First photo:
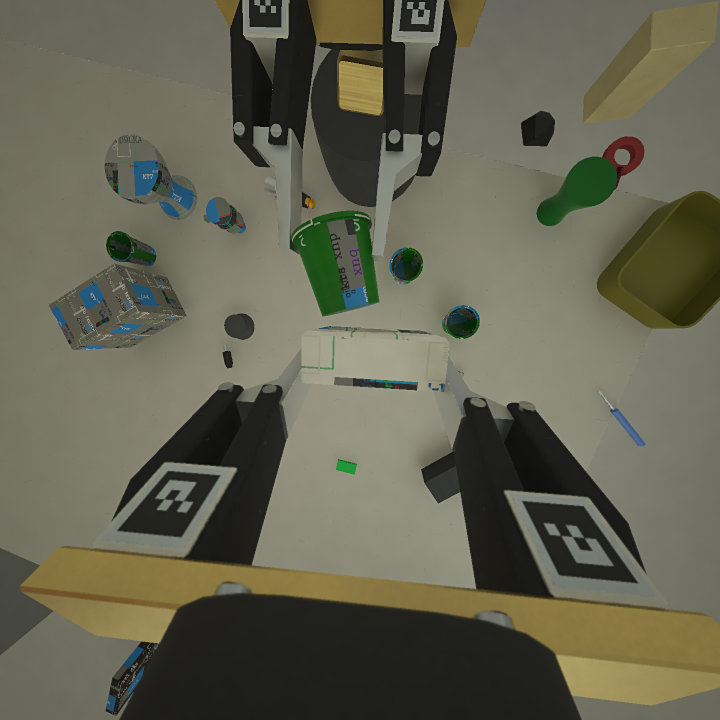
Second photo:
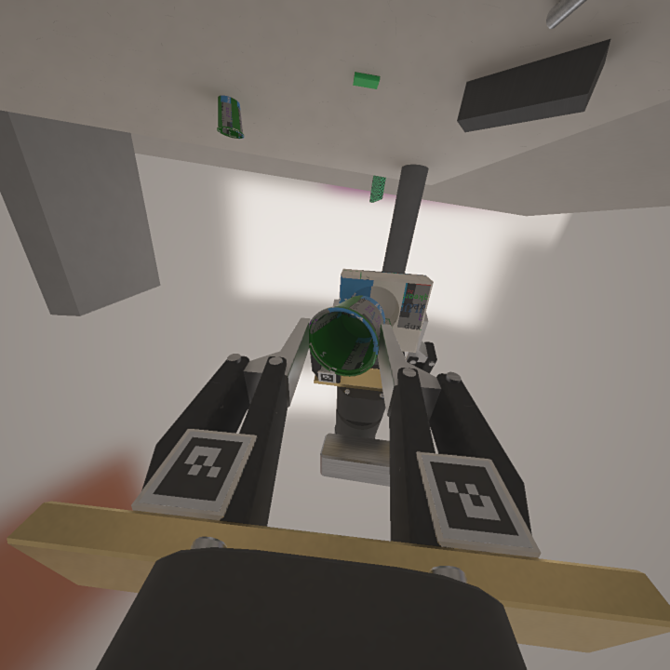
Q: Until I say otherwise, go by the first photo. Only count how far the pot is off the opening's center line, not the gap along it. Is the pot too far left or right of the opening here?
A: left

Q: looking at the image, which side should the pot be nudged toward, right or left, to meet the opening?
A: right

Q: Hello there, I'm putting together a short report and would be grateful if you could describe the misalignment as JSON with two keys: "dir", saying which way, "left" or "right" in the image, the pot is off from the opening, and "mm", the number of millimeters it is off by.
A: {"dir": "left", "mm": 6.6}

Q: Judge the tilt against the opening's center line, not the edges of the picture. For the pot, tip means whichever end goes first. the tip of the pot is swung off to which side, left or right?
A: right

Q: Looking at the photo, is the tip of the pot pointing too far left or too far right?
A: It's pointing too far right.

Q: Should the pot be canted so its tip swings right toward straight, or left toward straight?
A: Left
